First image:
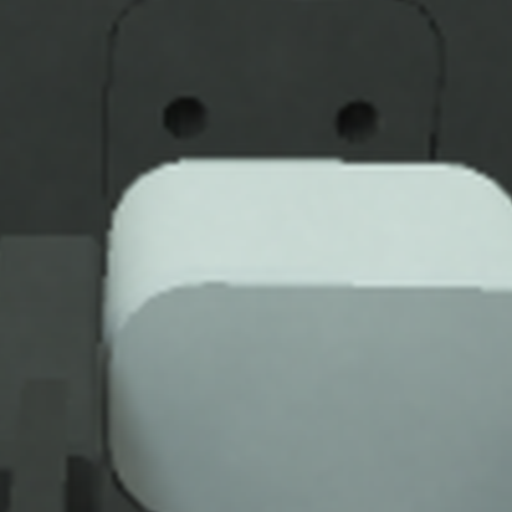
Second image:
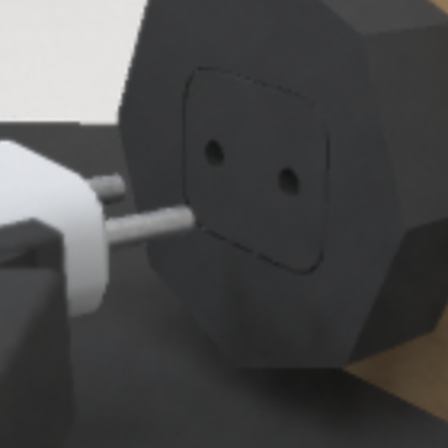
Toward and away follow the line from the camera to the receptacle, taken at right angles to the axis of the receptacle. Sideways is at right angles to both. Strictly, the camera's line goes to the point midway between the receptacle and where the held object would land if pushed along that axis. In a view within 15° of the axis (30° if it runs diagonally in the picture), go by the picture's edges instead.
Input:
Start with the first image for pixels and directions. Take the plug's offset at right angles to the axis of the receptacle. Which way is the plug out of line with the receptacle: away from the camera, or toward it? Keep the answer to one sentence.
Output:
It is out of line away from the camera.

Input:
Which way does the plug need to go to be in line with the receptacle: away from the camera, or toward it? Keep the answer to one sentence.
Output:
It needs to go toward the camera.

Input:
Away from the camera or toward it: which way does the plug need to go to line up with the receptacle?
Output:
toward

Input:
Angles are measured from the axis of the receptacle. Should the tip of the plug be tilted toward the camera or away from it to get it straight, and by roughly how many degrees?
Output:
Toward the camera, 2°

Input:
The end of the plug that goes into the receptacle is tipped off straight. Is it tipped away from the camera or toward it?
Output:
away
